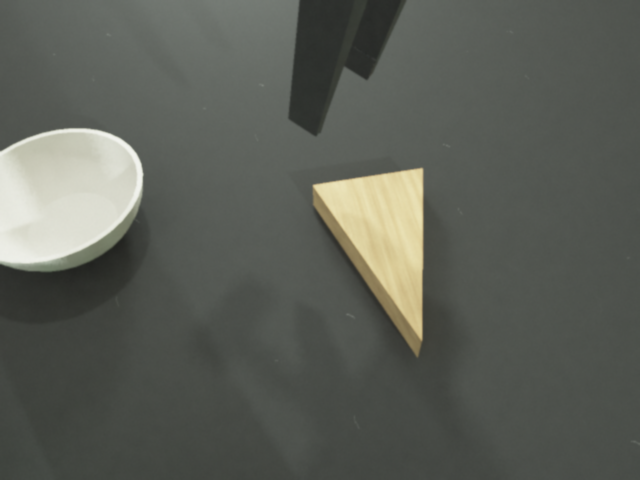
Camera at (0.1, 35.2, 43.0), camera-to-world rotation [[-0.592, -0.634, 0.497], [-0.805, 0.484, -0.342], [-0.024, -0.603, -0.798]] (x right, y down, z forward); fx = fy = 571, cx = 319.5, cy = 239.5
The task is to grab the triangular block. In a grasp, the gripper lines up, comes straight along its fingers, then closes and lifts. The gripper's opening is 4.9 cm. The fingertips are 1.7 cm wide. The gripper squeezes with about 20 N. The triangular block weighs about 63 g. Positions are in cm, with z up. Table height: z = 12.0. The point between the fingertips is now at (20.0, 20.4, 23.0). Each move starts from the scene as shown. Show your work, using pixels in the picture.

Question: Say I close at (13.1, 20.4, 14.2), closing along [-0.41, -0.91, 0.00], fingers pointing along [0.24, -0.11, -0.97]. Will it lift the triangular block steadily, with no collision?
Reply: Open fingertips: (362, 280) and (440, 265)
Their height above the table: 2.2 cm
Way in: clear.
The fingers overlap it by 0.2 cm from their tips.
They meet a corner or a slope.
That's too steep for friction to hold.
Answer: No

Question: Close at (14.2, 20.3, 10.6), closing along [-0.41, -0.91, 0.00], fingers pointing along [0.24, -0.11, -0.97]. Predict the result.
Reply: Open fingertips: (351, 297) and (423, 283)
Their height above the table: -1.4 cm
Way in: a finger hits the table at (432, 287).
Answer: A finger hits the table on the way in.

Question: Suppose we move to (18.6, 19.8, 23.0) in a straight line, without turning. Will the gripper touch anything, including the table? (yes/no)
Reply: Path of the gripper's tip: (331, 97) to (357, 105)
Height above the table: 11.0 cm to 11.0 cm
Nothing is in the way.
Answer: no

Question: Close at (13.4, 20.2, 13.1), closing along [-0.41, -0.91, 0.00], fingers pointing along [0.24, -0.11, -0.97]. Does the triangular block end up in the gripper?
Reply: Open fingertips: (361, 284) and (437, 269)
Their height above the table: 1.1 cm
Way in: clear.
The fingers overlap it by 1.3 cm from their tips.
Width at the pads: 3.4 cm
Once gripped, the pads press on it about 15° from head-on.
Weight: about 63 g
Center of mass: (382, 233)
The pads can hold that.
Answer: Yes

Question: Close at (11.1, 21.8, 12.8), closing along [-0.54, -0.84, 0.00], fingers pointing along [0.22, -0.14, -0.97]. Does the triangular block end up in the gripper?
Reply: Open fingertips: (363, 321) and (445, 316)
Their height above the table: 0.8 cm
Way in: clear.
The fingers overlap it by 1.6 cm from their tips.
Width at the pads: 1.7 cm
Once gripped, the pads press on it about 15° from head-on.
Weight: about 63 g
Center of mass: (382, 233)
The pads can hold that.
Answer: Yes.
